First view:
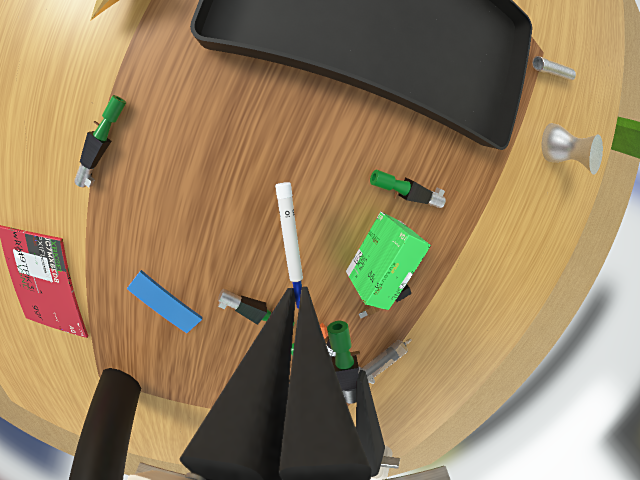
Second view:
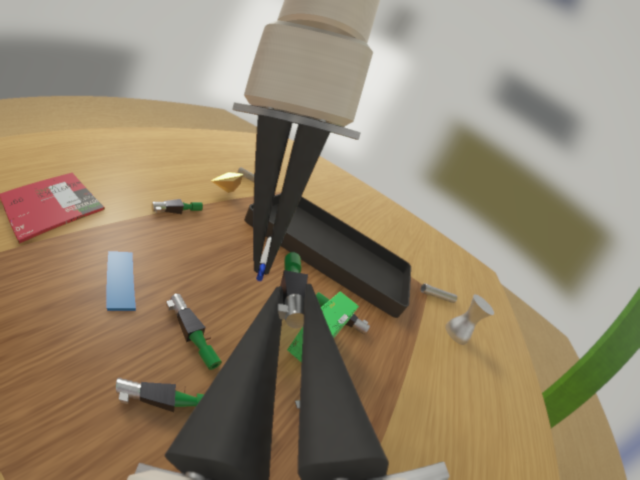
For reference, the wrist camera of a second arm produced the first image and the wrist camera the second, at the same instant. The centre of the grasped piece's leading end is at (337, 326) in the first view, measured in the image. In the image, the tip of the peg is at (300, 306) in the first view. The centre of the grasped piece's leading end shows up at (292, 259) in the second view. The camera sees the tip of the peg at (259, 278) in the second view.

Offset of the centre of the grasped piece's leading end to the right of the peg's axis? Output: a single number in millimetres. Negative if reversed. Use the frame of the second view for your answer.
+21
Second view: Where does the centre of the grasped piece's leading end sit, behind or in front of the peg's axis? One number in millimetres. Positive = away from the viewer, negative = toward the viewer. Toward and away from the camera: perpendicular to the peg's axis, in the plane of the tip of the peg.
-23
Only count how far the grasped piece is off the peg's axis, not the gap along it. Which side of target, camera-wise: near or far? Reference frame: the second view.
Near.
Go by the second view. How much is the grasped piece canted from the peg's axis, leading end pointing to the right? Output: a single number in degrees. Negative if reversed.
-5
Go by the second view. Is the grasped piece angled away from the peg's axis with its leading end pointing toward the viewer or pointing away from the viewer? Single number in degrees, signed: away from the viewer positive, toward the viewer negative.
-1
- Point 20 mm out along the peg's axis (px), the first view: (304, 330)
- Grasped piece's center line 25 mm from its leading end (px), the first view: (343, 357)
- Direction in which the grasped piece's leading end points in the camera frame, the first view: [-0.18, -0.93, -0.31]
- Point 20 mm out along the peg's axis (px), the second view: (255, 292)
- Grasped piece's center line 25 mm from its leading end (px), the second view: (293, 277)
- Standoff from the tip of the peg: 1 mm
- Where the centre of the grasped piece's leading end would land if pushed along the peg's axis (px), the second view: (292, 258)
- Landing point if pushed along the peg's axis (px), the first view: (337, 325)
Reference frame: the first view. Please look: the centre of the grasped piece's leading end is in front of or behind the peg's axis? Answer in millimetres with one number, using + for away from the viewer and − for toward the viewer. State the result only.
-24
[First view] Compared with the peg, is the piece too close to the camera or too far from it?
Too close
